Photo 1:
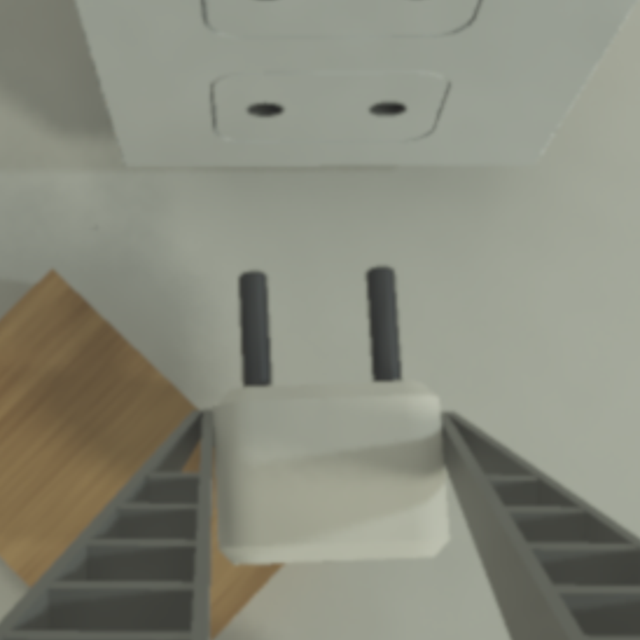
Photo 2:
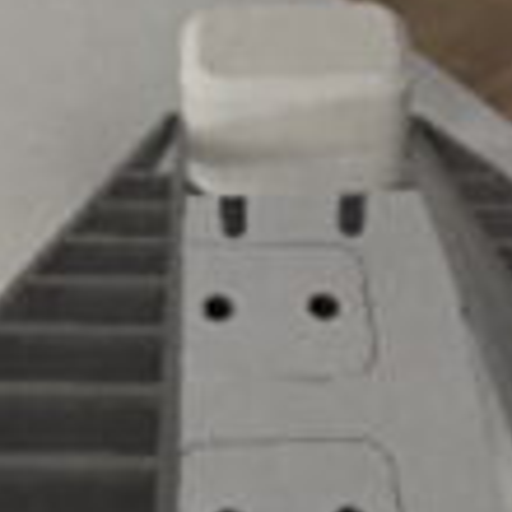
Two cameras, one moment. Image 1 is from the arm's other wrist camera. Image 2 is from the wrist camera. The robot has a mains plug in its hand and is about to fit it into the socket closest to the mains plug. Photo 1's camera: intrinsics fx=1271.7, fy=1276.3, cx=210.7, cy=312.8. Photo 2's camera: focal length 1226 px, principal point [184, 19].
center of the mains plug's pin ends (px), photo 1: [316, 271]
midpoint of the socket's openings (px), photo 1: [326, 109]
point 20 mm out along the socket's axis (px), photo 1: [328, 233]
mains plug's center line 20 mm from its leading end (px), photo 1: [323, 405]
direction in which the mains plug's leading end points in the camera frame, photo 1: [-0.04, -0.98, 0.20]
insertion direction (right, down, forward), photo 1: [0.01, -0.97, 0.22]
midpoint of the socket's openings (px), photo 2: [270, 307]
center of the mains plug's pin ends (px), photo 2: [292, 229]
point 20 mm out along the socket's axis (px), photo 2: [276, 240]
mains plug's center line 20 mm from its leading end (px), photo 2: [293, 146]
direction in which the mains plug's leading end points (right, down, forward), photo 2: [0.04, 0.75, 0.66]
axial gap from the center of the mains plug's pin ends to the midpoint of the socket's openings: 2.66 cm
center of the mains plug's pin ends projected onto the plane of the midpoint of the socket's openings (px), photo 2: [282, 320]
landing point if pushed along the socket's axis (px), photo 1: [314, 102]
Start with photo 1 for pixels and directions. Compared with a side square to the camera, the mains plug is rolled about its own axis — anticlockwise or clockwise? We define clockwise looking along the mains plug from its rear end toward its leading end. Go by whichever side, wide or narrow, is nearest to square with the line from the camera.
clockwise
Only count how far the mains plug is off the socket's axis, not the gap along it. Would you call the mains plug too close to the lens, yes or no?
Yes
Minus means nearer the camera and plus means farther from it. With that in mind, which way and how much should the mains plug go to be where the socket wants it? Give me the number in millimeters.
+2.9 mm
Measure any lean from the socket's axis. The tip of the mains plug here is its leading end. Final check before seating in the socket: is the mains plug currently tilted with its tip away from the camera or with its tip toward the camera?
It is tilted with its tip 2° toward the camera.
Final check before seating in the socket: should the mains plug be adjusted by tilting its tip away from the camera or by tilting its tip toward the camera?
It should be adjusted by tilting its tip 2° away from the camera.
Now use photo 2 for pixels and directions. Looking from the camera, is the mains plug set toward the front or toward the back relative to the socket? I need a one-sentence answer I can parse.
It is set toward the front.
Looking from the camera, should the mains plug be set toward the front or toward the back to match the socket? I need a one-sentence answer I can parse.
It should be set toward the back.
